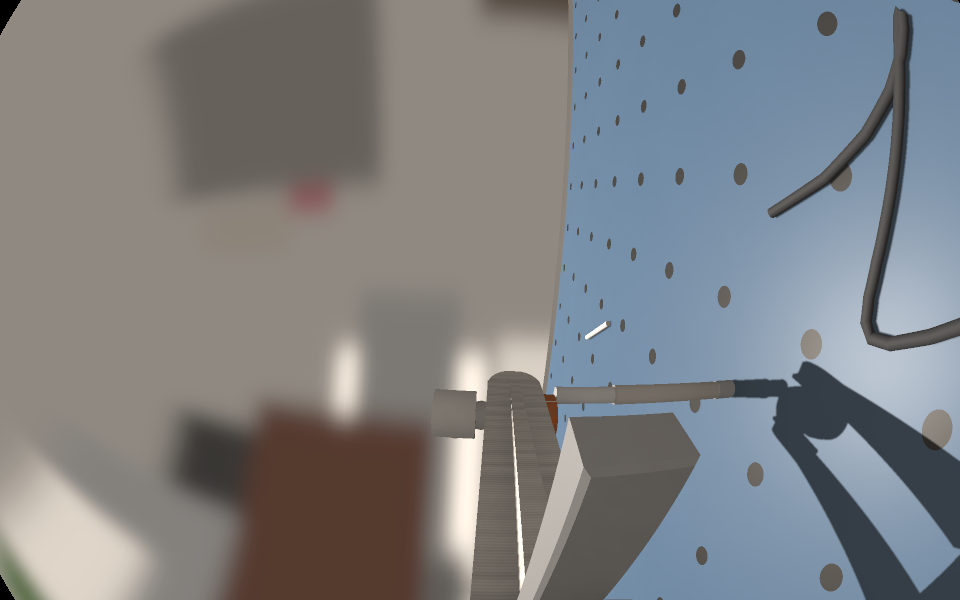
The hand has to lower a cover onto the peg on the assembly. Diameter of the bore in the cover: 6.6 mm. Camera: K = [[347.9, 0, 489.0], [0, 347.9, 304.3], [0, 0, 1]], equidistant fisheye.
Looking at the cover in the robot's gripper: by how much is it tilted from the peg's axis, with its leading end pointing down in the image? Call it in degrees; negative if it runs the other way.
0
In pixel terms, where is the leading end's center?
(553, 416)
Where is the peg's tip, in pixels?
(555, 395)
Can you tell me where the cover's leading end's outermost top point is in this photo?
(553, 394)
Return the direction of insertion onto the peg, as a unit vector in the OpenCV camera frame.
[1.00, 0.05, 0.02]
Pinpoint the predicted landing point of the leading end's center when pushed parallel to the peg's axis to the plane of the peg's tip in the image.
(557, 416)
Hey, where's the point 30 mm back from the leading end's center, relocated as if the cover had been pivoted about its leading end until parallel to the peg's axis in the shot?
(464, 414)
